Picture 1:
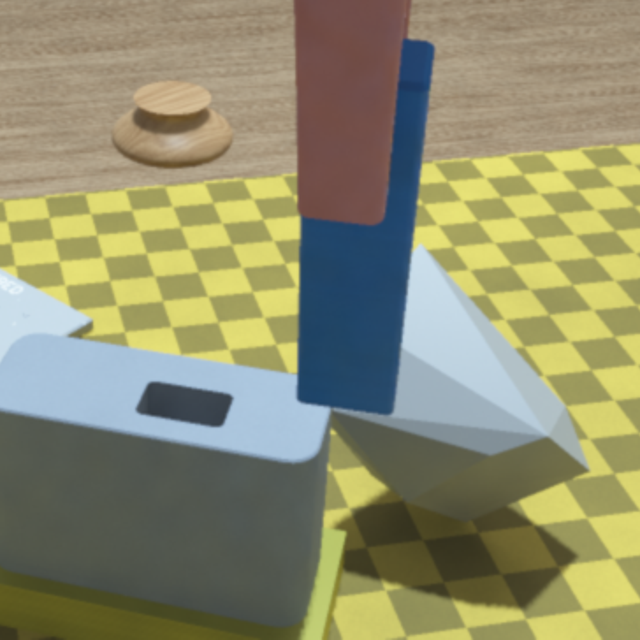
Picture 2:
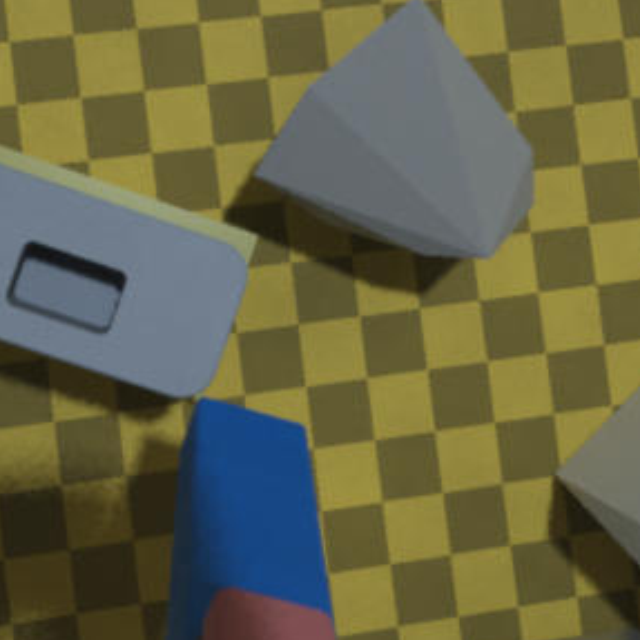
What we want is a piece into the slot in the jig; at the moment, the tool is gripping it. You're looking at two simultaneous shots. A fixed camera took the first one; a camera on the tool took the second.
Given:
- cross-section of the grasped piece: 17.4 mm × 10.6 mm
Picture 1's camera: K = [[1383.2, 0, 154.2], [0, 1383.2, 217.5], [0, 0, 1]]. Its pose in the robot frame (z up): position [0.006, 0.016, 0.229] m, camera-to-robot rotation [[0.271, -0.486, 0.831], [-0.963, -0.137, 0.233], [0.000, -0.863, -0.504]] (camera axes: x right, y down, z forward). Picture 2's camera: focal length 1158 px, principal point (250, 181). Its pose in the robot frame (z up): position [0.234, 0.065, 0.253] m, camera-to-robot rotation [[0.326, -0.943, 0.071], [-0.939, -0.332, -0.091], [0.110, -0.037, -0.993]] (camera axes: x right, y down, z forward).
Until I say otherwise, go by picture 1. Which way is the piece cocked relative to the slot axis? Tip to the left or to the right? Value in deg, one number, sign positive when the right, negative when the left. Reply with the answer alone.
2
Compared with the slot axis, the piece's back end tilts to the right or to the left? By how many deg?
2° left
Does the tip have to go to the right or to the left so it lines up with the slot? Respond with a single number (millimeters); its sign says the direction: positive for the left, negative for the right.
31
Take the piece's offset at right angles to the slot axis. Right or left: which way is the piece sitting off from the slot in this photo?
right
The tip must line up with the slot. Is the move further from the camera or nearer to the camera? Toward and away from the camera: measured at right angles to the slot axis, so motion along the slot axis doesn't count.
further
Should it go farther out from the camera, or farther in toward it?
Farther out from the camera, 17 mm.
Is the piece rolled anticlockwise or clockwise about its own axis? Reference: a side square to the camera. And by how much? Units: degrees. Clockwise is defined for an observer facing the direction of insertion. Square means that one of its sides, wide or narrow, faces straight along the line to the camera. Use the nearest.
4° clockwise
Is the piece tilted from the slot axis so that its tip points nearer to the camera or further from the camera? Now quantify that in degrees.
18° further
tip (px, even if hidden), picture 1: (347, 388)
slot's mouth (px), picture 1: (184, 403)
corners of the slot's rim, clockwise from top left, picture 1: (149, 379), (235, 394), (222, 428), (133, 413)
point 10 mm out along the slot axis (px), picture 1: (185, 363)
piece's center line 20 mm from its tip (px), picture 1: (352, 320)
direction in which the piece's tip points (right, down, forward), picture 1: [0.06, 0.67, 0.74]
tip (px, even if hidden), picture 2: (243, 437)
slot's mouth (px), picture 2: (66, 288)
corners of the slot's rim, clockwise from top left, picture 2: (26, 238), (129, 273), (106, 337), (3, 302)
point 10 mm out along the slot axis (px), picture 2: (63, 291)
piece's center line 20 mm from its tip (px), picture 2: (245, 507)
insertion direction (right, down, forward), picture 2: [-0.11, 0.04, 0.99]
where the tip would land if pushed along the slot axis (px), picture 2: (231, 416)
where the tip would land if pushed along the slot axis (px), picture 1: (340, 470)
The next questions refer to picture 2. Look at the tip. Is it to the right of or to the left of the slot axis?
right
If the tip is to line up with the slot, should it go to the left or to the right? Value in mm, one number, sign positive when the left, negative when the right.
28
